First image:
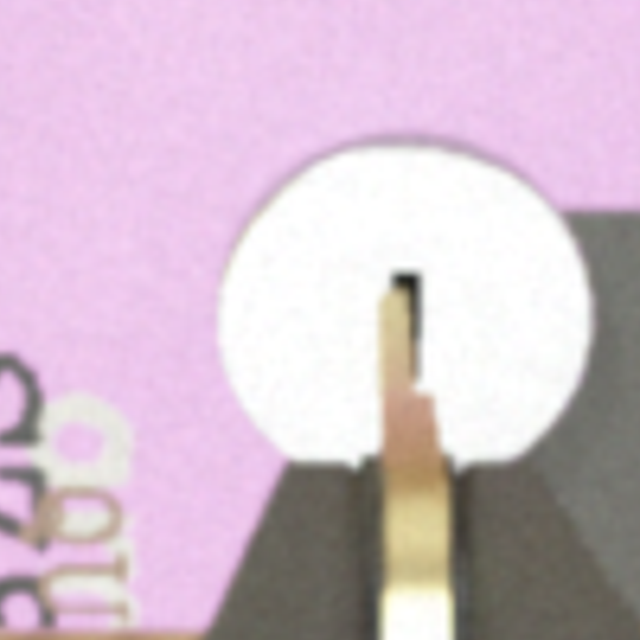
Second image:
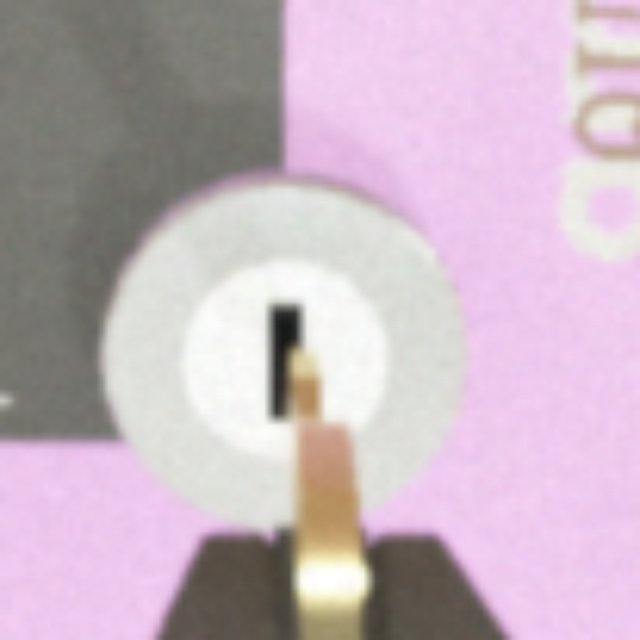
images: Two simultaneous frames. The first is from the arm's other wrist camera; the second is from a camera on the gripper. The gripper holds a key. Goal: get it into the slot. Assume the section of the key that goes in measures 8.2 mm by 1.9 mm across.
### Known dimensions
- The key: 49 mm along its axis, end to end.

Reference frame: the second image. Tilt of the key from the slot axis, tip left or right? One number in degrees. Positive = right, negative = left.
-1

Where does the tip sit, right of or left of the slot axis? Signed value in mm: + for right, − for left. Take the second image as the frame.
1.2

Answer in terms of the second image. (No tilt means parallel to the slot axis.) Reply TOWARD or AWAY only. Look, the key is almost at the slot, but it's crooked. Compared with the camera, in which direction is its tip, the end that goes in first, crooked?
TOWARD
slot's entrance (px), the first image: [405, 327]
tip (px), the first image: [389, 334]
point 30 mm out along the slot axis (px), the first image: [430, 536]
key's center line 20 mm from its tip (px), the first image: [398, 450]
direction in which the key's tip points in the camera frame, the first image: [0.00, -0.41, 0.91]
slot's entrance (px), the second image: [285, 361]
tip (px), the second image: [303, 377]
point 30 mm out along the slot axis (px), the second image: [288, 499]
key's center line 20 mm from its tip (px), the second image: [312, 485]
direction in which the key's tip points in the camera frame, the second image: [0.00, -0.41, 0.91]
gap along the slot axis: 2.4 mm
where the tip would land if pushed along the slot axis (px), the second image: [303, 368]
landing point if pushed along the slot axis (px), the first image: [387, 320]

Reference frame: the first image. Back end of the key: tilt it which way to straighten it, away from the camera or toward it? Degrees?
Away from the camera, 4°

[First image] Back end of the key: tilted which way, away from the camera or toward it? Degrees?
Toward the camera, 4°
